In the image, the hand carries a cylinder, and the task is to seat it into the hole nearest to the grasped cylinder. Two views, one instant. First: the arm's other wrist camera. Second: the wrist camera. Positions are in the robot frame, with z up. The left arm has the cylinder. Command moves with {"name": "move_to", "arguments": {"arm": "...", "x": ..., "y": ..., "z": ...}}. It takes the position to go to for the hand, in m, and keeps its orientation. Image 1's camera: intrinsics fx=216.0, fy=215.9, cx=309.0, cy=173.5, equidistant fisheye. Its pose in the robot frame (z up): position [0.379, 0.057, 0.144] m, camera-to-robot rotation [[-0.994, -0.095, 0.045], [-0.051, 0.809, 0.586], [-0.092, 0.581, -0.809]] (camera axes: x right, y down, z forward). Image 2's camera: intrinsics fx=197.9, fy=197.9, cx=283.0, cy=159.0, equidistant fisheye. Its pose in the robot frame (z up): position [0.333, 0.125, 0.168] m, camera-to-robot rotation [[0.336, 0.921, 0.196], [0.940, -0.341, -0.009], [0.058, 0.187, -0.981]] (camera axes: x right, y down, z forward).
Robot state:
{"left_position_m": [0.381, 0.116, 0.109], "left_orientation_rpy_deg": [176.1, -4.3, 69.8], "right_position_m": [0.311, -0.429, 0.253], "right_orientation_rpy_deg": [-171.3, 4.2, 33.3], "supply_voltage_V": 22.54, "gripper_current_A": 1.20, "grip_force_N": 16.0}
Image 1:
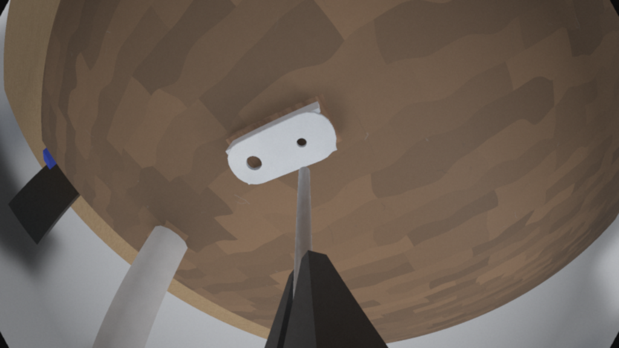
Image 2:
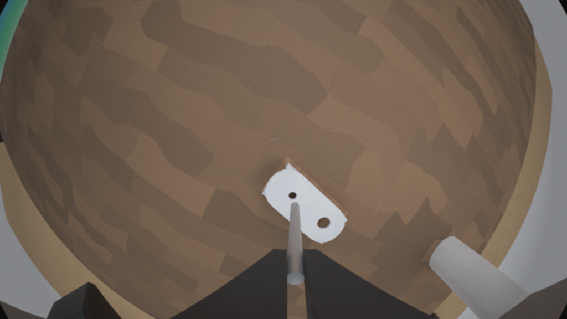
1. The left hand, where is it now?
[0.381, 0.116, 0.109]
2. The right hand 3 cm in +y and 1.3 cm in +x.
{"name": "move_to", "arguments": {"arm": "right", "x": 0.324, "y": -0.399, "z": 0.253}}
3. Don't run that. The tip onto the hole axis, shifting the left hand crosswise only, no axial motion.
{"name": "move_to", "arguments": {"arm": "left", "x": 0.383, "y": 0.114, "z": 0.109}}
